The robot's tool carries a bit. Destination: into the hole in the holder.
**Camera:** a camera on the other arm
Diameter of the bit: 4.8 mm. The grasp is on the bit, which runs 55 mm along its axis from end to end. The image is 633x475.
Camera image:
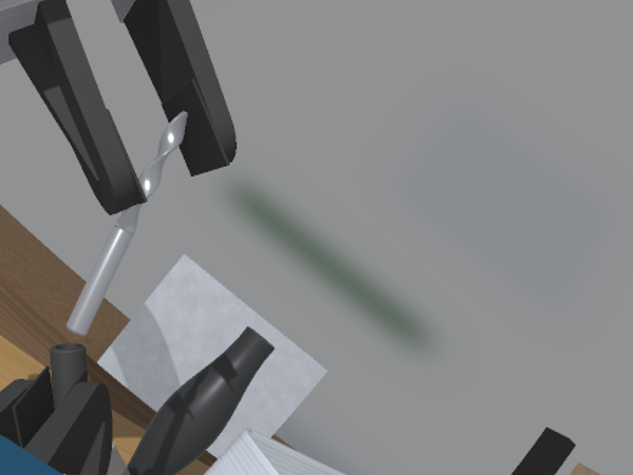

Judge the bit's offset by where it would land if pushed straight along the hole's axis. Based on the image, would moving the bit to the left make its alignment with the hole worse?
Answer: No
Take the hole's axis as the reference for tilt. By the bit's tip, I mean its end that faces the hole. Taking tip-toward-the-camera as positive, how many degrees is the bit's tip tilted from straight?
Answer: 4 degrees
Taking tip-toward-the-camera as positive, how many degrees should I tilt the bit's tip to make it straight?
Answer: -4 degrees
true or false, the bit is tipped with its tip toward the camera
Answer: true
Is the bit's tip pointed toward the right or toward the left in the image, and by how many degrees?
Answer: Toward the left, 27°
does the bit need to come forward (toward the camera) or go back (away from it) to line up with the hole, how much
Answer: back, 3.5 mm
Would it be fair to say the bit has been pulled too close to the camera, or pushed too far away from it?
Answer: pulled
